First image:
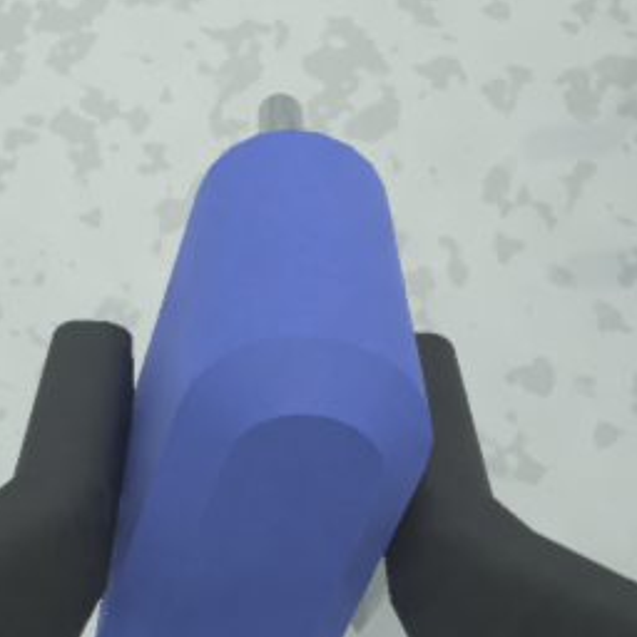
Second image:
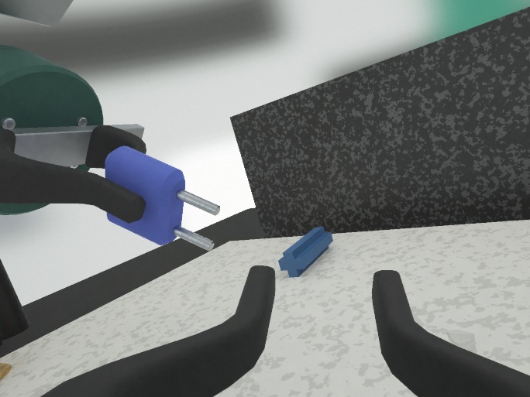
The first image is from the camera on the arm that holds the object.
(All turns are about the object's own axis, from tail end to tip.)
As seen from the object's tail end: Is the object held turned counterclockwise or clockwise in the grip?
Clockwise

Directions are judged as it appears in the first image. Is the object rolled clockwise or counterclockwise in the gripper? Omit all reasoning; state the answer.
Clockwise

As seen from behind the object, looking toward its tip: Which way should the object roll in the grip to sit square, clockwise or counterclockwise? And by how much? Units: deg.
Counterclockwise, 15°

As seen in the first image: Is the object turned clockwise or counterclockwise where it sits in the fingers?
Clockwise
